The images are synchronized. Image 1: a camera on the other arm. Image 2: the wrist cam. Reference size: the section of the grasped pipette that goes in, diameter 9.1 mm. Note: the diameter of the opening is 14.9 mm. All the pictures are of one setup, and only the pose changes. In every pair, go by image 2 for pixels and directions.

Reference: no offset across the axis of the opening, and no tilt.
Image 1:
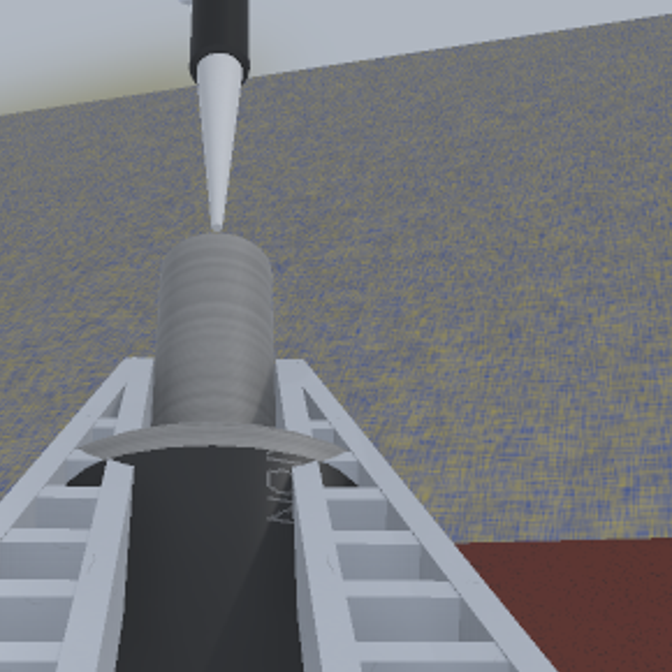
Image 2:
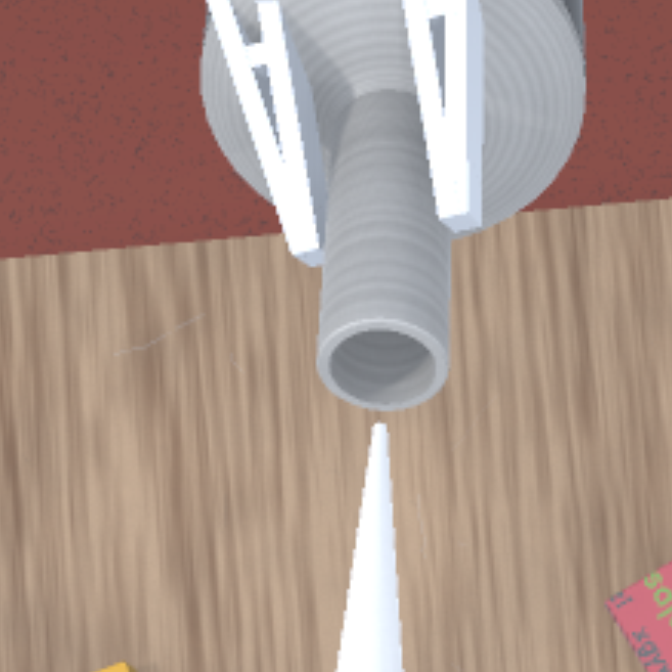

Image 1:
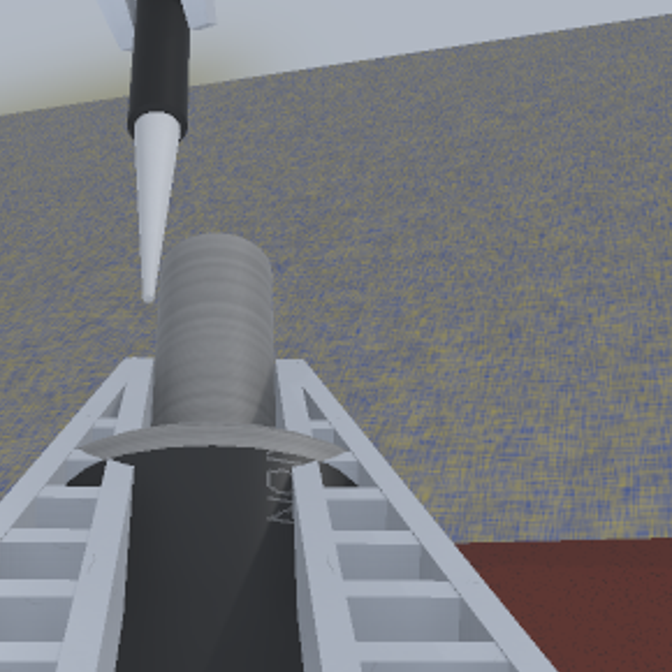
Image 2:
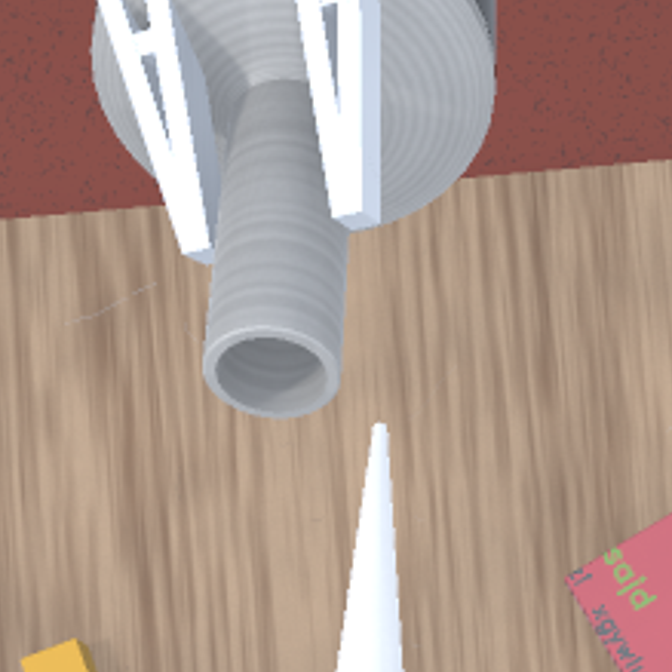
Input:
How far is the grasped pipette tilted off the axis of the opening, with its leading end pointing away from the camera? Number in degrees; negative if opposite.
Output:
+2
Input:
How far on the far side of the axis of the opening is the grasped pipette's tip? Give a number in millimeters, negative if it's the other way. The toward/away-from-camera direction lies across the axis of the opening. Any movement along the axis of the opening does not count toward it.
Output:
+4.6
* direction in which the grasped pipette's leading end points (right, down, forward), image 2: [0.00, -0.87, 0.50]

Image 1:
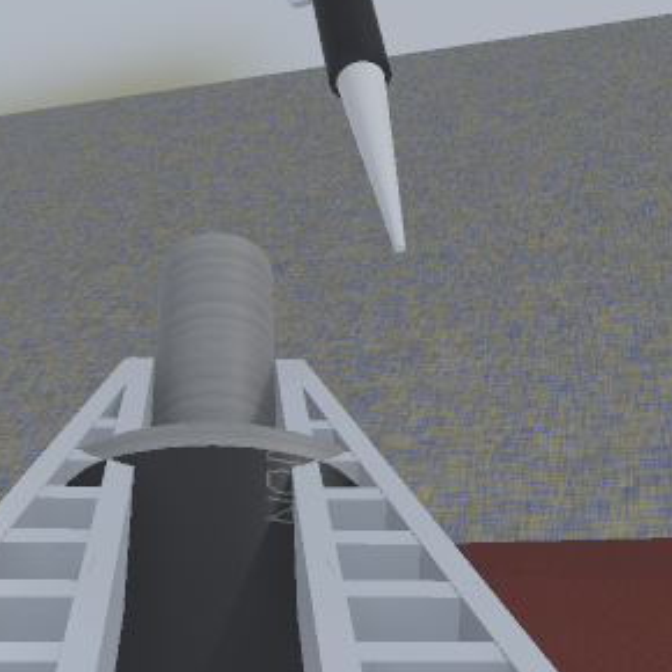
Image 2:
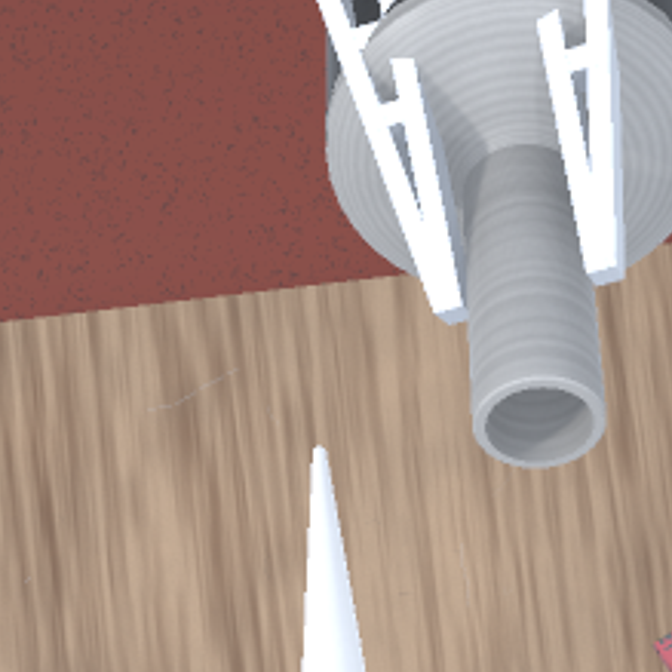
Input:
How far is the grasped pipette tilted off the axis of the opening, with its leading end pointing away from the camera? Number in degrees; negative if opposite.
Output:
+2
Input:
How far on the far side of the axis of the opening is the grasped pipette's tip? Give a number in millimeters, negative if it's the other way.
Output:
+4.1
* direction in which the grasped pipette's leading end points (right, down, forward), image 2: [-0.10, -0.83, 0.54]
